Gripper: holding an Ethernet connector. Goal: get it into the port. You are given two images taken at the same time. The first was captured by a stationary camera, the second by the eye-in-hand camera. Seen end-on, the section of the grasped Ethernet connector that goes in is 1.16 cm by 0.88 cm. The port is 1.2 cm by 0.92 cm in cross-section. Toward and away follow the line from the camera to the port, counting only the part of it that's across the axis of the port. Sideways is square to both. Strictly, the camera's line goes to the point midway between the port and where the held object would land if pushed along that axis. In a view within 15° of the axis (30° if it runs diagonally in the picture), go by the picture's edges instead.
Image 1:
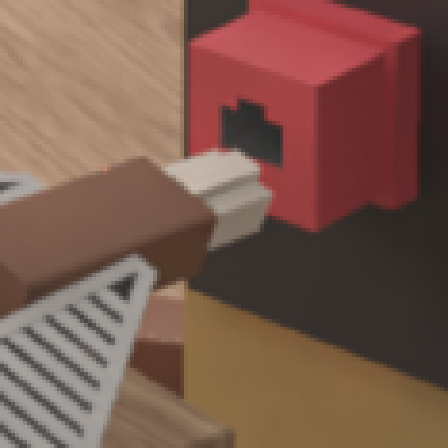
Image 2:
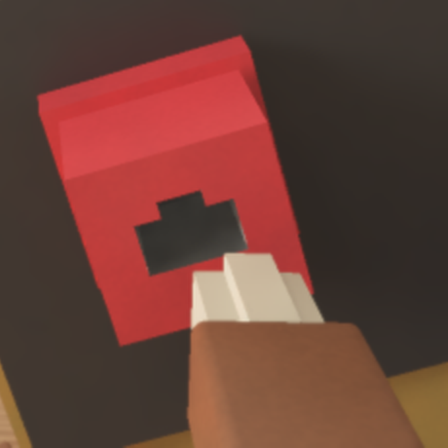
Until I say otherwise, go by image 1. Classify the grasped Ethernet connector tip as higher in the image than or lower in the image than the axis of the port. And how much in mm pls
lower, 5.9 mm
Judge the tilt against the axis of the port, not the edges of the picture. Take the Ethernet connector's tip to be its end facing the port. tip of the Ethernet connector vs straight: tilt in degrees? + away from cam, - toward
+4°
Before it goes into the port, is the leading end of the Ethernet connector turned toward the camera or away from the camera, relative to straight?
away
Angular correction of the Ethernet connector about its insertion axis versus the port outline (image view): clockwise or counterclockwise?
counterclockwise
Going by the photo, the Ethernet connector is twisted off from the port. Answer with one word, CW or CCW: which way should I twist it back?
CCW
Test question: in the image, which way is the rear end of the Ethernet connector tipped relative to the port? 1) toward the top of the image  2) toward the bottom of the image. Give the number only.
1
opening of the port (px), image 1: (251,136)
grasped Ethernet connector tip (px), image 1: (238,189)
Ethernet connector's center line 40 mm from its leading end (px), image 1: (49,259)
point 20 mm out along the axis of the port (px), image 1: (161,182)
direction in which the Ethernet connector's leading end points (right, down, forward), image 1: [0.66, -0.19, 0.73]
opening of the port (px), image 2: (191,237)
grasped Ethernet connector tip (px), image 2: (244,298)
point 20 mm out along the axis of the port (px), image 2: (223,343)
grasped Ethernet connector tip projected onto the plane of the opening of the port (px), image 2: (231,262)
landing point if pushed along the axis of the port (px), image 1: (271,172)
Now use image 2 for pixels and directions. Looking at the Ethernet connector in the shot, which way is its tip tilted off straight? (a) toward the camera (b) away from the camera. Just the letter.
b
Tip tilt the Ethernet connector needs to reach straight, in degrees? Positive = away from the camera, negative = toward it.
-6°
